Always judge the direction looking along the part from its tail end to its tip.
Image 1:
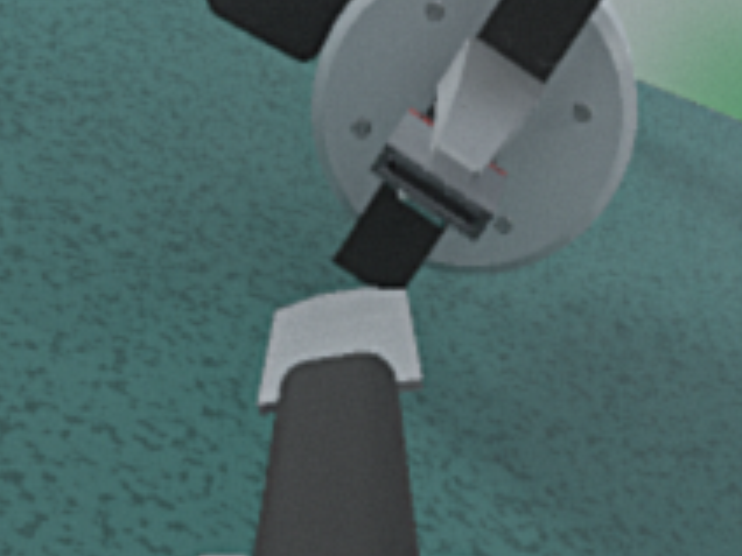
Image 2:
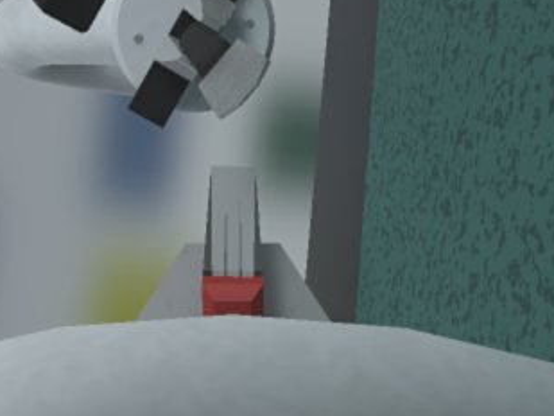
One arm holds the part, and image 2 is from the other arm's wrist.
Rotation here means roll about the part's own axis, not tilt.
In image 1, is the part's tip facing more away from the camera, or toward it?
away
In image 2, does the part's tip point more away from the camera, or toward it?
toward
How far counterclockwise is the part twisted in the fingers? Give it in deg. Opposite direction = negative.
11
